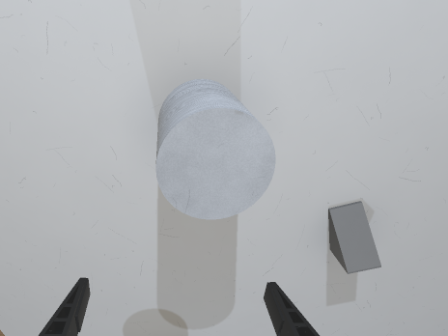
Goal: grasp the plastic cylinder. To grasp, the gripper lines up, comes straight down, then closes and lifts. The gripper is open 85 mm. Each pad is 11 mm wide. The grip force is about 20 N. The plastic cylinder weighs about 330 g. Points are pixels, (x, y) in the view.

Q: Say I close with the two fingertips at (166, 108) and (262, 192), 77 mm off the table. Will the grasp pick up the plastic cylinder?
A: Yes
